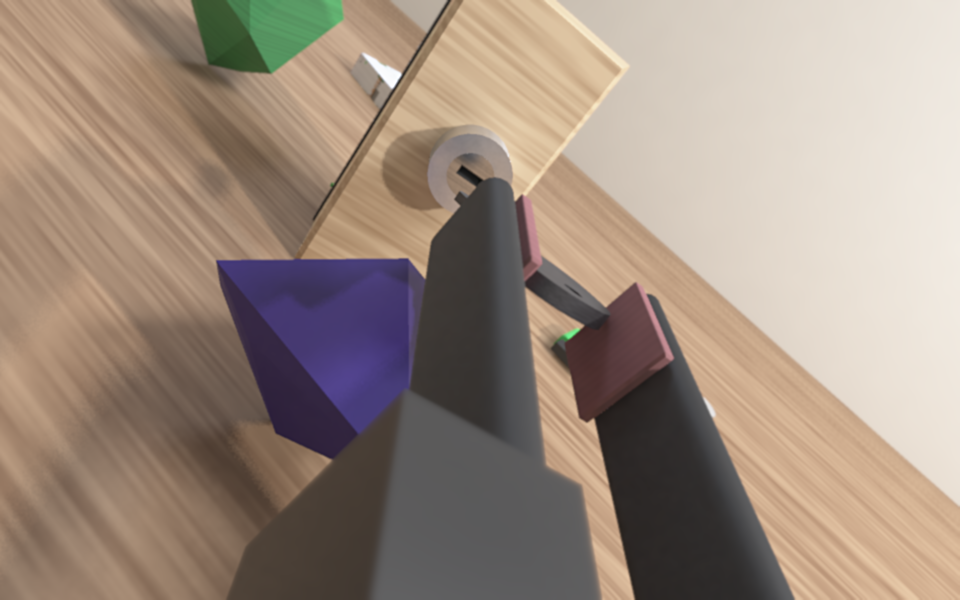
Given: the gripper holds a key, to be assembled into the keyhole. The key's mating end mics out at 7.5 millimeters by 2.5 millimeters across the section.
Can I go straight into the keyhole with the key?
No. Tilt the key's tail end 20.4° to the left, pivoting on its tip. Move the key 2.3 mm to the right. Then slide it straight in.
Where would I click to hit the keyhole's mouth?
(470, 176)
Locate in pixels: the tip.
(462, 197)
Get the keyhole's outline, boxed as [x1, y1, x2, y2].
[455, 164, 485, 188]
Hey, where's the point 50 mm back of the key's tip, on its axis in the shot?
(561, 292)
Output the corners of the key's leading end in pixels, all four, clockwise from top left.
(462, 191), (468, 195), (463, 203), (456, 199)
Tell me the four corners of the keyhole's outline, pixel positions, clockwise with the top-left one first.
(461, 164), (485, 180), (478, 188), (455, 172)
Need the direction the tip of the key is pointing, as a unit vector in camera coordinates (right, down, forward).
[-0.38, -0.49, 0.78]
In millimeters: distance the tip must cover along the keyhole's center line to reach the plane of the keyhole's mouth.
17.1 mm
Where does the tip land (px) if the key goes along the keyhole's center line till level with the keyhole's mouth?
(462, 175)
